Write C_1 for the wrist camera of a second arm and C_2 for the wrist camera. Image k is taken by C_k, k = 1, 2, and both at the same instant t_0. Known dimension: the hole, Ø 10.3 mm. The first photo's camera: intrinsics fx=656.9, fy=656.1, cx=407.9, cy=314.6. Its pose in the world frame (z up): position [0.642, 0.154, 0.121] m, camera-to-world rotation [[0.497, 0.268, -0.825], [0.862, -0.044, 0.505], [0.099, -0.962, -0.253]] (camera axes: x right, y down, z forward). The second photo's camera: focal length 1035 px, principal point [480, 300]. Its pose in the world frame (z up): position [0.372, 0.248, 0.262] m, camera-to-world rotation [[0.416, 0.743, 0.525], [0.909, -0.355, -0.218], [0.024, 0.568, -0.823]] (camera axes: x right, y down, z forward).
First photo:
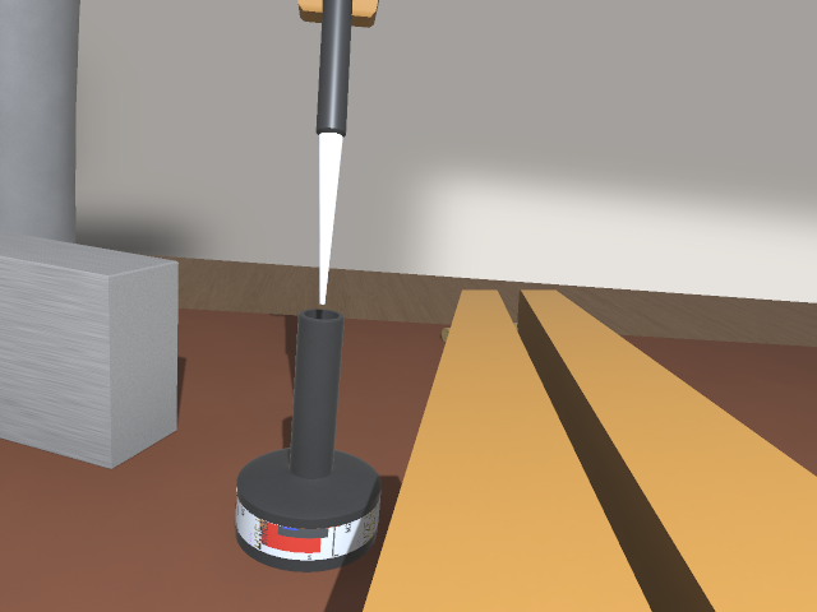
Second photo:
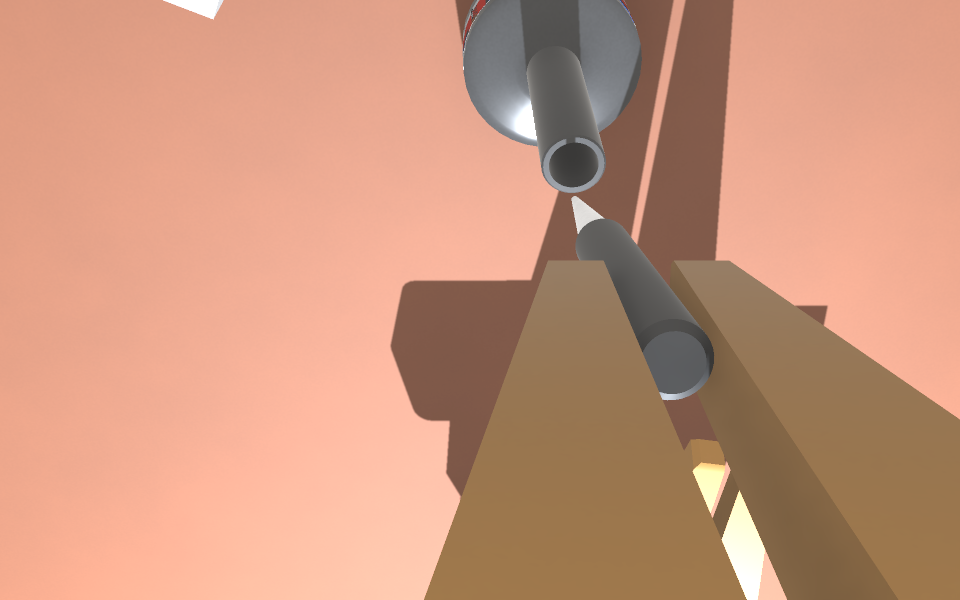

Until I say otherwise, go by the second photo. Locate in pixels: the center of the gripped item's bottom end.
[574, 199]
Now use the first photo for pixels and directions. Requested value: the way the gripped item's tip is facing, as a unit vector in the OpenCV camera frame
[-0.04, 0.99, -0.10]
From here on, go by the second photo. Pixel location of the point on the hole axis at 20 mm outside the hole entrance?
[584, 213]
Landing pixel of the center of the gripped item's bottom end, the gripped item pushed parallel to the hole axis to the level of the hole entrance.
[572, 188]
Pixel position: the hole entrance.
[573, 165]
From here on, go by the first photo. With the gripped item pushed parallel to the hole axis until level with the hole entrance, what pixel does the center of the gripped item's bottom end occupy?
[321, 319]
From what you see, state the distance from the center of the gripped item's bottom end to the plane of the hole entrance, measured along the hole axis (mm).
4.6 mm
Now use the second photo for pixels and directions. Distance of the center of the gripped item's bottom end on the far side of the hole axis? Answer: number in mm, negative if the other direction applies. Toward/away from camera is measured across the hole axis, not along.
5.4
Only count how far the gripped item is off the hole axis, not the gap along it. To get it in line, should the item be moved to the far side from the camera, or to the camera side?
To the camera side, 5.4 mm.
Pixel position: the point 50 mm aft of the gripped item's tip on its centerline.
[602, 245]
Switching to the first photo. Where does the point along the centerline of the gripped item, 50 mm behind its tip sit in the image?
[331, 132]
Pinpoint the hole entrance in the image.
[321, 314]
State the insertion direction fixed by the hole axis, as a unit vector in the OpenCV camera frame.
[-0.10, 0.96, 0.25]
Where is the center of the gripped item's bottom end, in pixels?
[322, 304]
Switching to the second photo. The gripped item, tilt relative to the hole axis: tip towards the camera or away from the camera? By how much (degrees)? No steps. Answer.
Away, 20°
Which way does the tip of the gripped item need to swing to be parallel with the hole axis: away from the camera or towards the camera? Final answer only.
Towards
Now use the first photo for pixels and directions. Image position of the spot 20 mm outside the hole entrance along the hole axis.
[326, 246]
